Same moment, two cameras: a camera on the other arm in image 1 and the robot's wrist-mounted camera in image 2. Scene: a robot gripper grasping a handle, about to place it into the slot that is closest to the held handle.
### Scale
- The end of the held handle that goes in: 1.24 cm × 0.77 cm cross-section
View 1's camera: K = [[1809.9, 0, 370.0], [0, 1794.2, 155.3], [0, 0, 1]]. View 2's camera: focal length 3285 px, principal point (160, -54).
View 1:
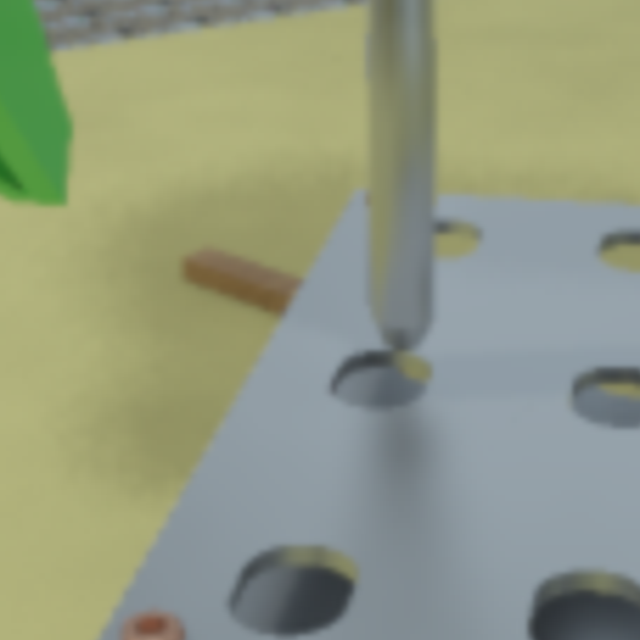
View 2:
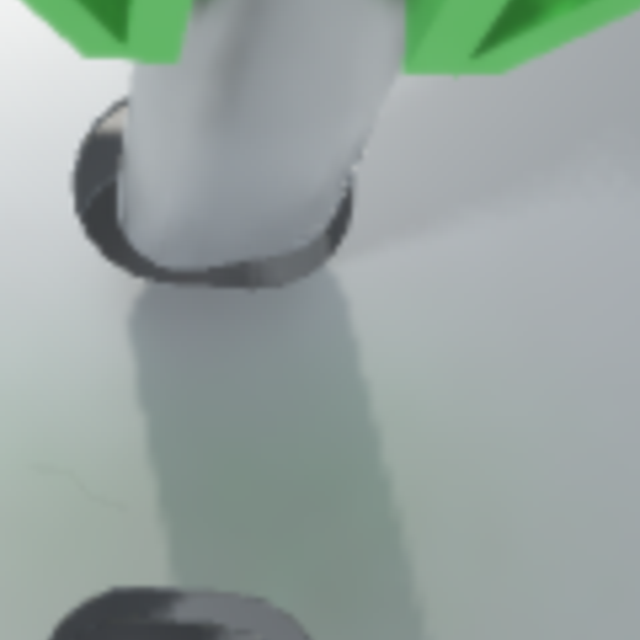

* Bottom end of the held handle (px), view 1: (401, 337)
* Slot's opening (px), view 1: (381, 378)
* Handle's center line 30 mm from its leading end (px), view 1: (401, 100)
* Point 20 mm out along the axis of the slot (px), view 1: (380, 225)
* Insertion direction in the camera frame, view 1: [0.01, 0.95, 0.32]
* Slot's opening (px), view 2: (214, 187)
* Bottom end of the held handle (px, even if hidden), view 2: (224, 209)
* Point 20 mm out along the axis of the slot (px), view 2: (231, 103)
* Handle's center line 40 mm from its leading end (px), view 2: (278, 20)
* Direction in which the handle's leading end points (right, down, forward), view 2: [-0.04, 0.29, 0.96]
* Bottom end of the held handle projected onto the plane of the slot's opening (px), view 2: (219, 228)
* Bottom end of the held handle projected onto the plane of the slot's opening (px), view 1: (402, 378)

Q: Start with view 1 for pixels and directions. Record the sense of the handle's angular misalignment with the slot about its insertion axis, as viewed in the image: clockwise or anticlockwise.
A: anticlockwise

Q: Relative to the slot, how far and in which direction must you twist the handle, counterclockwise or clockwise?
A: Twist it 15° clockwise.

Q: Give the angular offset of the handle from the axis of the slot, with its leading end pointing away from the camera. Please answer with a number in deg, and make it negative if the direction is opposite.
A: -1
